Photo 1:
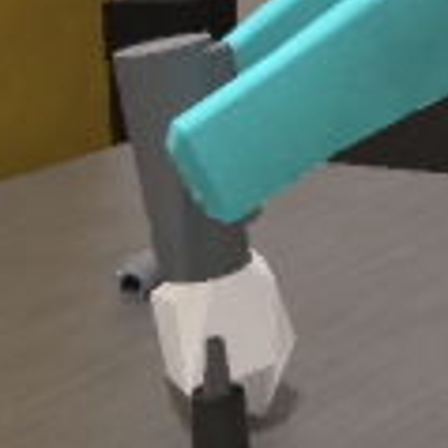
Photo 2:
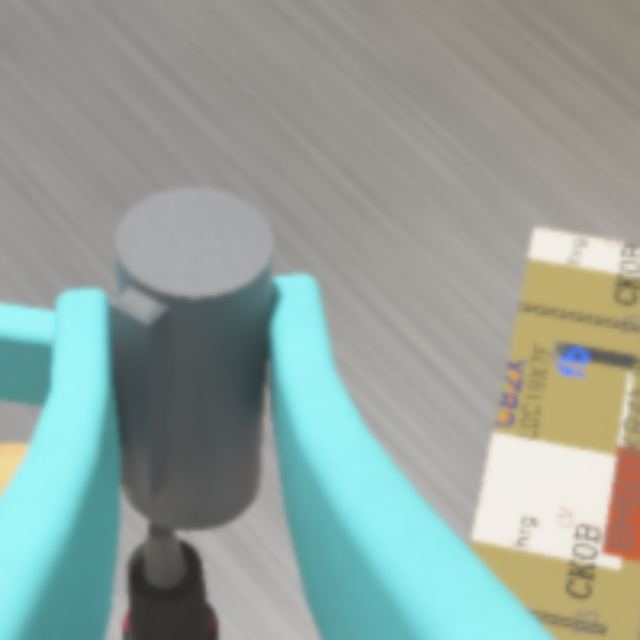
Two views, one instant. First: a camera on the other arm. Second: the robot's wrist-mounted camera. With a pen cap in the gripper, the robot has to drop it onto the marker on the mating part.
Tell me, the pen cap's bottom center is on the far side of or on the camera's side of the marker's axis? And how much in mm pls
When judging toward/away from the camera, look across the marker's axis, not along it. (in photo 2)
camera's side, 0.4 mm
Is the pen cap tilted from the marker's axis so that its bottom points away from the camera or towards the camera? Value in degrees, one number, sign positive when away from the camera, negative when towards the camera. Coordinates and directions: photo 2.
-7
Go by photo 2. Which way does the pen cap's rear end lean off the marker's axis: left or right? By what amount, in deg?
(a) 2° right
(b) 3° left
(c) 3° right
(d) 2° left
c
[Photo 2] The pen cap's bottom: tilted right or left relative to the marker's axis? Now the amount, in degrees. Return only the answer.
left, 3°
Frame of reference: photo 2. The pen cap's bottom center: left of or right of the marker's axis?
right
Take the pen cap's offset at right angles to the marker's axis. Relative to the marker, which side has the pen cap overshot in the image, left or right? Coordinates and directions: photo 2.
Right
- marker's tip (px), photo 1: (214,339)
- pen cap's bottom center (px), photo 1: (205,269)
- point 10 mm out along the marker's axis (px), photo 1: (211,269)
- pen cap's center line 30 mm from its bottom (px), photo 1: (162,48)
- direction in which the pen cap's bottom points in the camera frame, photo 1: [0.21, 0.90, 0.38]
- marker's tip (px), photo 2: (160,527)
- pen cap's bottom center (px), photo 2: (190,477)
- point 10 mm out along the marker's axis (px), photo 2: (155,471)
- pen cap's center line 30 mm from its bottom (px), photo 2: (194,244)
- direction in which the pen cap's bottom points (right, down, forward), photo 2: [-0.02, 0.73, 0.68]
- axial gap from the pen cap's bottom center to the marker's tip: 9.1 mm
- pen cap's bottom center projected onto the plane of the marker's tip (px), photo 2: (194,528)
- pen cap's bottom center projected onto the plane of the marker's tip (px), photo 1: (209,331)
